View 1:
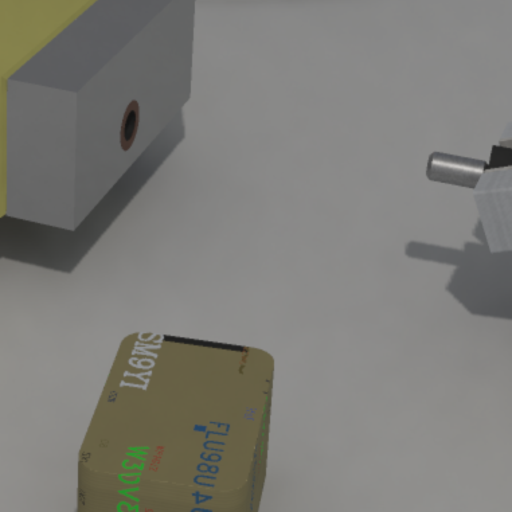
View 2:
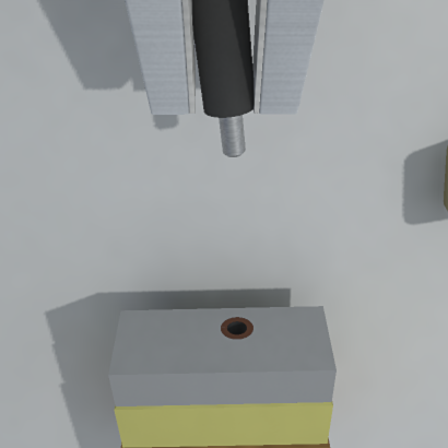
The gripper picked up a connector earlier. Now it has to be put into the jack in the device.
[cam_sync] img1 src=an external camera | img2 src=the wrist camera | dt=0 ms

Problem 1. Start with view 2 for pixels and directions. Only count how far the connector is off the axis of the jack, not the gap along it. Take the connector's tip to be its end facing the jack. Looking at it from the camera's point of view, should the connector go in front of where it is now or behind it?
behind

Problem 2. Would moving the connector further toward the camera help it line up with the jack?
No

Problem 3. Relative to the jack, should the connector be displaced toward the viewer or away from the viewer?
Away from the viewer

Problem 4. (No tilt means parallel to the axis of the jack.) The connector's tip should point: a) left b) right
a

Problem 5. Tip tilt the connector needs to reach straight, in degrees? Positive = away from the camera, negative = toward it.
+2°

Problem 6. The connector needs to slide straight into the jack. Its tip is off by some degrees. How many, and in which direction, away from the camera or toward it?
2 degrees, toward the camera.

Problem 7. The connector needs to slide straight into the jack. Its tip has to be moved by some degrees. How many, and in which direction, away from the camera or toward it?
2 degrees, away from the camera.
